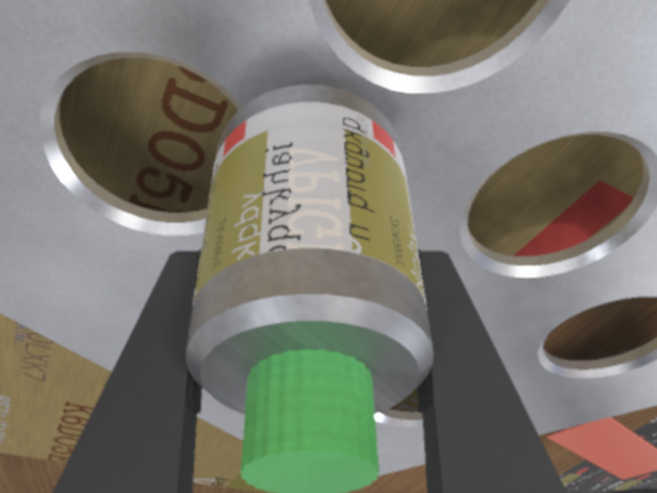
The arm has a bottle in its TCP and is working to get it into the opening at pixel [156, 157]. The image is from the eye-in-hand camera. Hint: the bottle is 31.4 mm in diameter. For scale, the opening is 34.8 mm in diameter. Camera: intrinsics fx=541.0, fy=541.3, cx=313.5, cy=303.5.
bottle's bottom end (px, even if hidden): (309, 161)
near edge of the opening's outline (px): (155, 65)
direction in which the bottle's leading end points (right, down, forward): [-0.01, -0.81, 0.59]
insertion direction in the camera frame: [-0.02, -0.78, 0.62]
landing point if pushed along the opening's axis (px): (309, 149)
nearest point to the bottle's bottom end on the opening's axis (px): (153, 169)
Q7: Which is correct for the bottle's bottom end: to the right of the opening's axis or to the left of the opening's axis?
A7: right
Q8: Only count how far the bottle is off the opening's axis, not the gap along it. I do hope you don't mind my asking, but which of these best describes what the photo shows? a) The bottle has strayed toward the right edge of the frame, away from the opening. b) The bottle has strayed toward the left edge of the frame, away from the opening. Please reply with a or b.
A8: a
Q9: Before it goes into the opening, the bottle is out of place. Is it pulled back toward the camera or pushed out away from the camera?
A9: Pulled back
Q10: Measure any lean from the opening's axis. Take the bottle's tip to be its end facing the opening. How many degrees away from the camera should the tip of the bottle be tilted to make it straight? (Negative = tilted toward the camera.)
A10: 3°
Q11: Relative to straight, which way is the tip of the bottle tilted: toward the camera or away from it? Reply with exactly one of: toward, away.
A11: toward
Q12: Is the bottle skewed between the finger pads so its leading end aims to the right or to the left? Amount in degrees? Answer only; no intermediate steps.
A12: 0°
